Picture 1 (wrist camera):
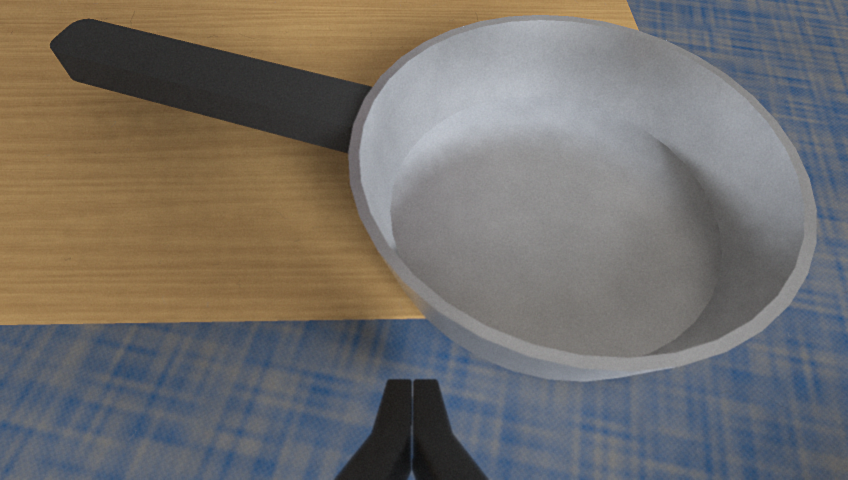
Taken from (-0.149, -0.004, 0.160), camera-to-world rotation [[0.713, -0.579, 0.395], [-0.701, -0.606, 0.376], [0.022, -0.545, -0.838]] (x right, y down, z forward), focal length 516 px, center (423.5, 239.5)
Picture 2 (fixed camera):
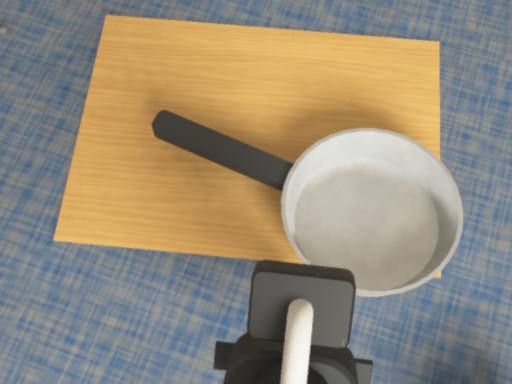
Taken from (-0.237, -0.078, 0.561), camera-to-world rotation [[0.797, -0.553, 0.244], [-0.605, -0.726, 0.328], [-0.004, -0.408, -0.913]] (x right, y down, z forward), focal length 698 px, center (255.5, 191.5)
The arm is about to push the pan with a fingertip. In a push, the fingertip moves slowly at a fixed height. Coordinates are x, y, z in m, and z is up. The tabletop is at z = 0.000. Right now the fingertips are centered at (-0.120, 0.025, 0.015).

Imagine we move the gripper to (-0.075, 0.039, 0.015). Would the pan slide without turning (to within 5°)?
Yes.
